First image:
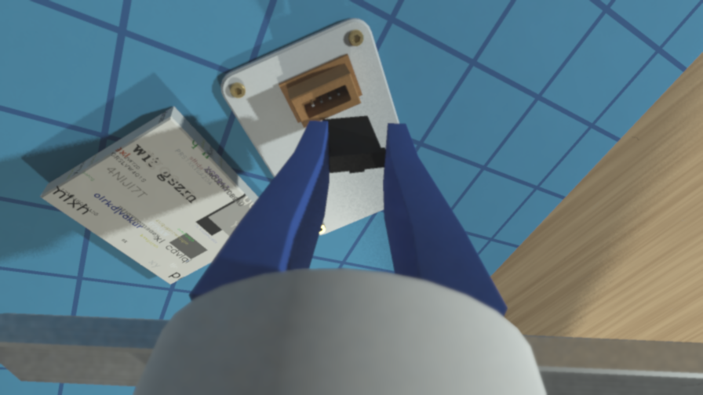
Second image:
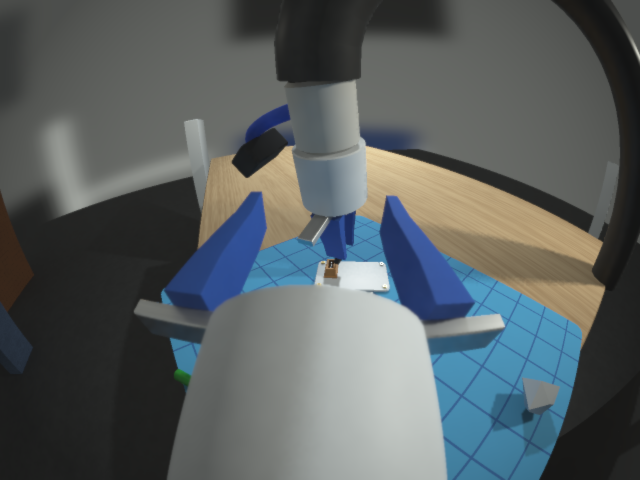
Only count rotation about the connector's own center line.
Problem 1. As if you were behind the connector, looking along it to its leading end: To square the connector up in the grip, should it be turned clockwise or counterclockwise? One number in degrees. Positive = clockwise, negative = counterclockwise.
-1

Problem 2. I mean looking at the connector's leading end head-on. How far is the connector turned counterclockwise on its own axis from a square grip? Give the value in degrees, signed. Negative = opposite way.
+1

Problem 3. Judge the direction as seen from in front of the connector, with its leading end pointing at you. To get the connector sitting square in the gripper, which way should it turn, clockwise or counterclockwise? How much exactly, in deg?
1° clockwise
